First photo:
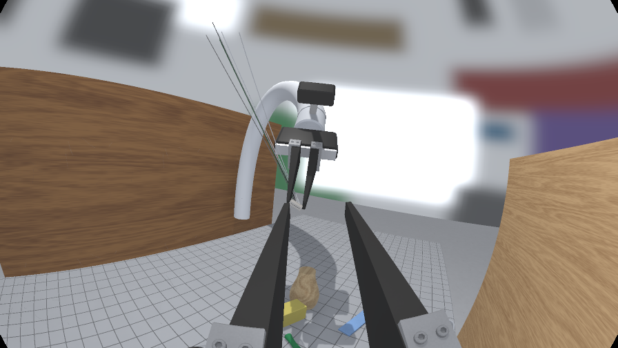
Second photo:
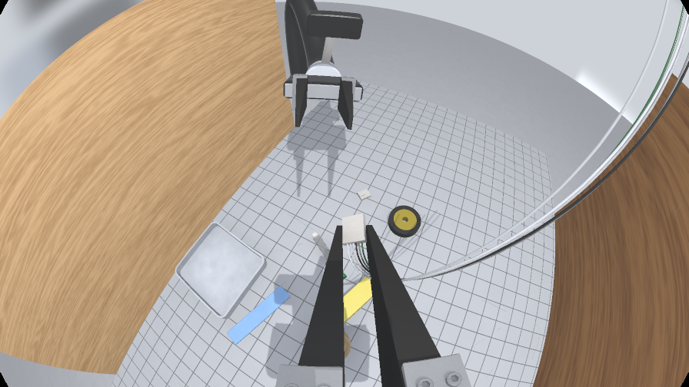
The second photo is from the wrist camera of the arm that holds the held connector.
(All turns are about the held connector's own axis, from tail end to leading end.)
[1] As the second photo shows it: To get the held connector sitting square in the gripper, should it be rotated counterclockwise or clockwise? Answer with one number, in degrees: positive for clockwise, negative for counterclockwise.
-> 25
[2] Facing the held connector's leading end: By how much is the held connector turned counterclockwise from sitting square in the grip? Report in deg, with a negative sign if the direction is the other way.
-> -25
